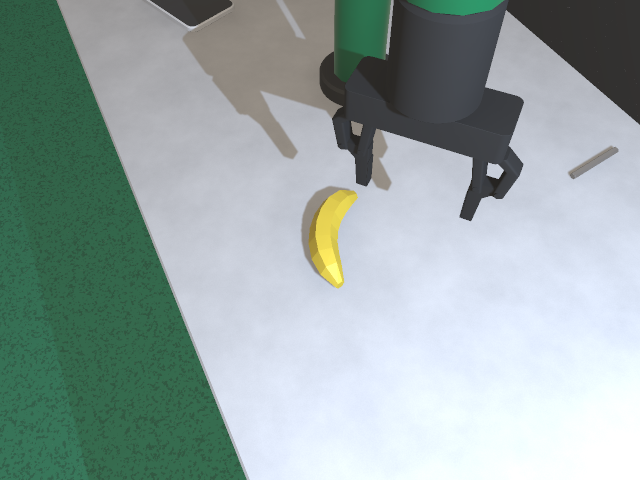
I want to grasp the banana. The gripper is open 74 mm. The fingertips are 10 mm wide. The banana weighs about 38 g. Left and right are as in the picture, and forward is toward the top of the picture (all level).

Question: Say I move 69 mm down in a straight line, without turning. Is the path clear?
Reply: Yes
